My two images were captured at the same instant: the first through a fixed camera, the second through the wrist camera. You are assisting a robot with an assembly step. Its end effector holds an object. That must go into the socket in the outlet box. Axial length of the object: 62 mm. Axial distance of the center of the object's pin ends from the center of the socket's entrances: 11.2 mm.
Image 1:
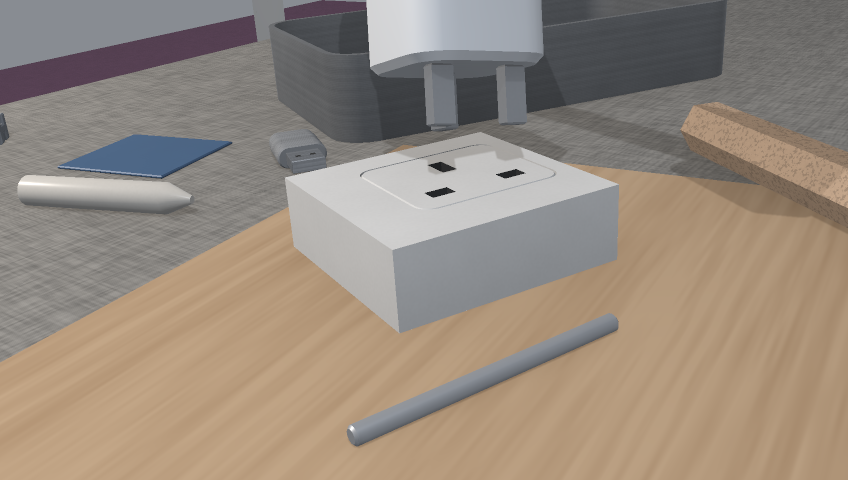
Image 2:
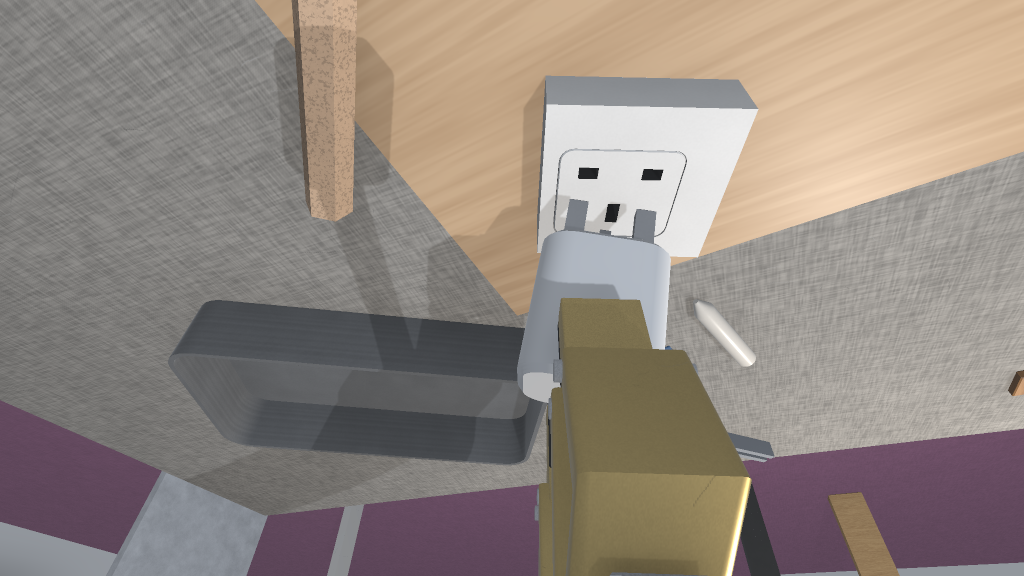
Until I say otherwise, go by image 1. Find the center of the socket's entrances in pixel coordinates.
(456, 173)

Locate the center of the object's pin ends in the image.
(458, 128)

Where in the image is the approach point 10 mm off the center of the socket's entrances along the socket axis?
(454, 137)

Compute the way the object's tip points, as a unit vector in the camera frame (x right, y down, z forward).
[0.05, 1.00, 0.07]

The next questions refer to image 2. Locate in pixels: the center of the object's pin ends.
(607, 223)

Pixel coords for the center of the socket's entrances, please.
(615, 196)

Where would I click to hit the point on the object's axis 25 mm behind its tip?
(598, 286)

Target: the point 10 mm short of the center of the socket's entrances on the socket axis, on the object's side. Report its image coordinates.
(619, 214)

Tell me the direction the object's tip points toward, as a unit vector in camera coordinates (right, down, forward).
[0.20, -0.88, 0.43]

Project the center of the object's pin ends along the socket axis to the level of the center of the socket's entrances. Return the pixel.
(604, 204)

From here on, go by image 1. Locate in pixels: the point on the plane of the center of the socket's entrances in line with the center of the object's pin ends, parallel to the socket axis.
(460, 167)

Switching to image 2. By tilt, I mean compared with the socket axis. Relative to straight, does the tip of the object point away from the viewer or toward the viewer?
toward

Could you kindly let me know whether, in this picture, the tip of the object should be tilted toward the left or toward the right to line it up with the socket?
The tip should be tilted toward the left.

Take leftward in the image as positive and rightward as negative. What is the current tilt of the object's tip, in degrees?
-14°

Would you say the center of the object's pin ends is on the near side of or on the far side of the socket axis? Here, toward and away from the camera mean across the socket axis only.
far side
